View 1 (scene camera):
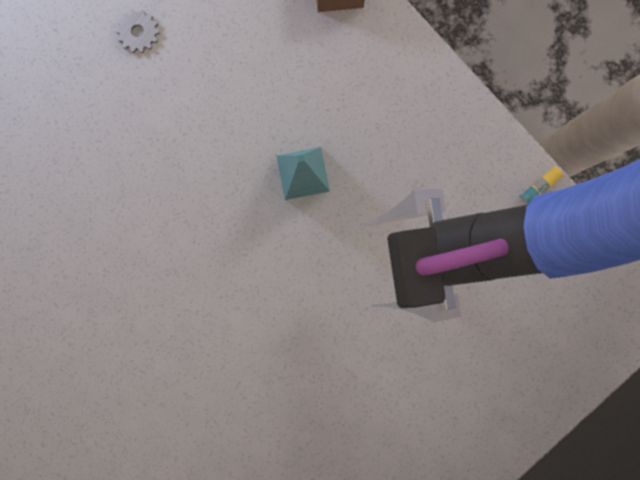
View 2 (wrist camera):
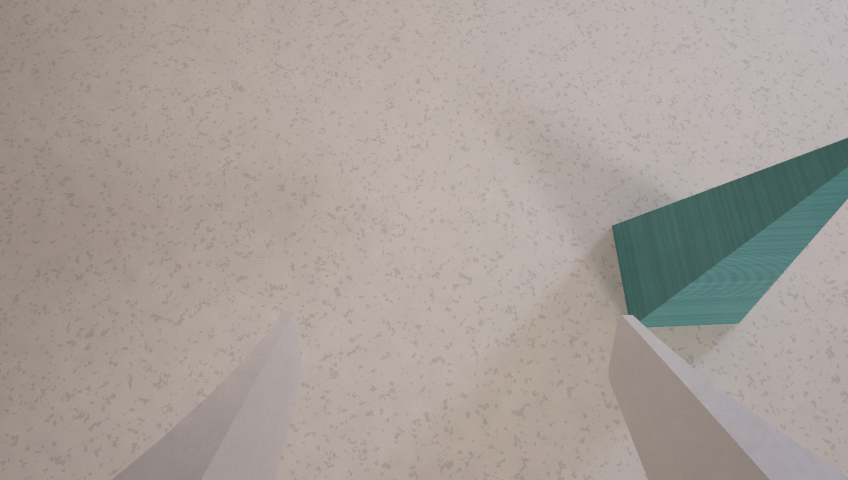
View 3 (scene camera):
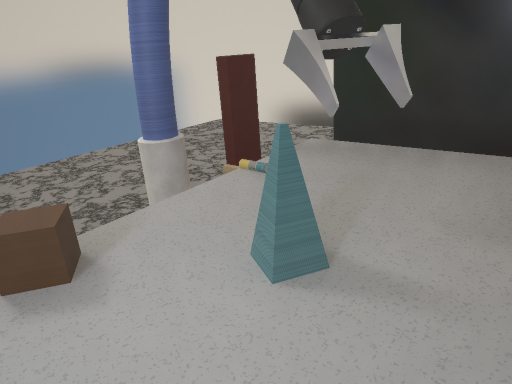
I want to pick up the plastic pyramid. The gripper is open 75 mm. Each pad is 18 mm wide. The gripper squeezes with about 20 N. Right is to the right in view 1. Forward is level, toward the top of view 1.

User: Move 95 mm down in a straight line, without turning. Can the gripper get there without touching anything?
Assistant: Yes
